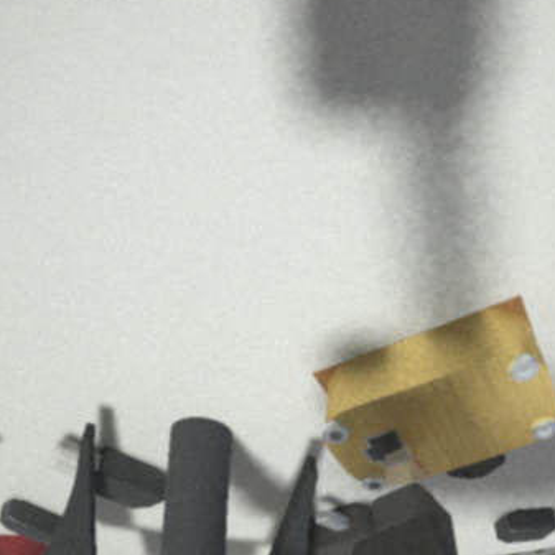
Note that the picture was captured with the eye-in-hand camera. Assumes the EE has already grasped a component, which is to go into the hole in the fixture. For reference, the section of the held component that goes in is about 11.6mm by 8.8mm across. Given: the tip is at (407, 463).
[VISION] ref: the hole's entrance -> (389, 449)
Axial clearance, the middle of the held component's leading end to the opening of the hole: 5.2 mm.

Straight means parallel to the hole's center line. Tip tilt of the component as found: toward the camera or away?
As found, the tip is tilted 4° away from the camera.
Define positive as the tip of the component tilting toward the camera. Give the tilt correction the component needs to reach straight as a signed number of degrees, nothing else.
4
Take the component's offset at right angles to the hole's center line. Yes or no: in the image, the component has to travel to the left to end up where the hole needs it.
Yes
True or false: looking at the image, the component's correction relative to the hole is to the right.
False
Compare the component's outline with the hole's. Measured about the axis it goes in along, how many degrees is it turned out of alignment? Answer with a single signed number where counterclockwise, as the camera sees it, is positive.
+8 degrees
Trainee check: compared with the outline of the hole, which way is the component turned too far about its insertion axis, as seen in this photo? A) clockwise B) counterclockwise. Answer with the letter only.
B
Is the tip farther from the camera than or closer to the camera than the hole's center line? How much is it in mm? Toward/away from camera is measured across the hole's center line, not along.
0 mm
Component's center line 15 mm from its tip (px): (412, 509)
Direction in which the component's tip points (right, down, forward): [0.01, -0.53, 0.85]
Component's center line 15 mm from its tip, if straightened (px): (410, 512)
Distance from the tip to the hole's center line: 4 mm
